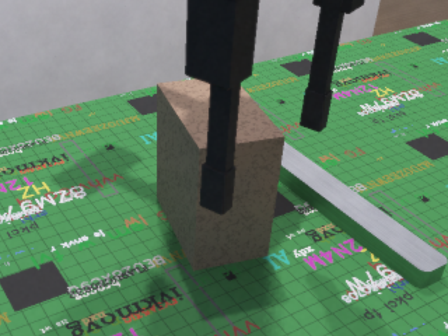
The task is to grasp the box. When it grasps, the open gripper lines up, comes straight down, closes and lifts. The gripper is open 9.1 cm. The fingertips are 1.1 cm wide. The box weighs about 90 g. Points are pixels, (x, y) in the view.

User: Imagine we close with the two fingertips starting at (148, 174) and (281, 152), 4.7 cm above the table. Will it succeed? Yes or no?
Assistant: Yes
